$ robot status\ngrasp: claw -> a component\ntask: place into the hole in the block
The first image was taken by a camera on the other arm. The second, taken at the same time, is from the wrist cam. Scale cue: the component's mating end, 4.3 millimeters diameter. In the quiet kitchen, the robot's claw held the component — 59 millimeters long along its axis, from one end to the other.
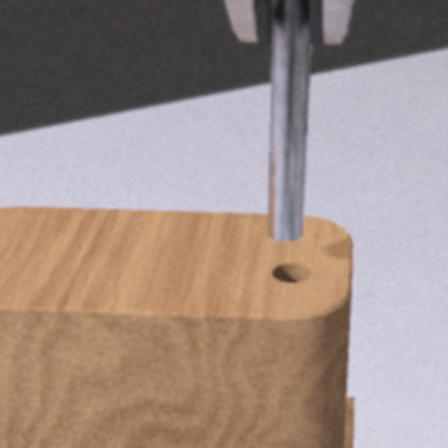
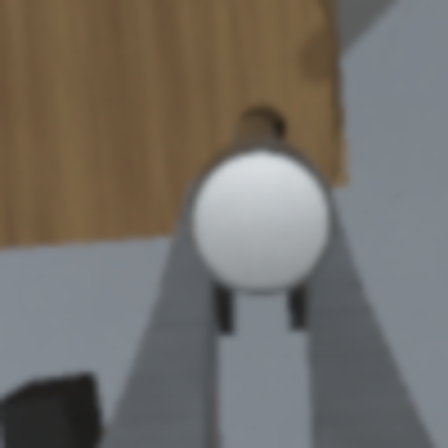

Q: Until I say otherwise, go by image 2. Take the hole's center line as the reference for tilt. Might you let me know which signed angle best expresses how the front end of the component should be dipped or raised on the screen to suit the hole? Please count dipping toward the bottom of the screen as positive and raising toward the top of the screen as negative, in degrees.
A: -3°
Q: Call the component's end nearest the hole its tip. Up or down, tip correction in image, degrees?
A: Up 3°
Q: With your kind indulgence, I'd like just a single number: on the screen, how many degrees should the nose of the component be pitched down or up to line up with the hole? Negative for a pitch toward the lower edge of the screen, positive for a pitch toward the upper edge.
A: +3°
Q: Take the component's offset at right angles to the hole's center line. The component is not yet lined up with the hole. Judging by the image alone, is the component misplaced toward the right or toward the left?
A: Toward the left
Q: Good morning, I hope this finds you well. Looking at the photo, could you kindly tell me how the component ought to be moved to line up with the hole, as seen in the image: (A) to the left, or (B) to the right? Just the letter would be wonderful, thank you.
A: B
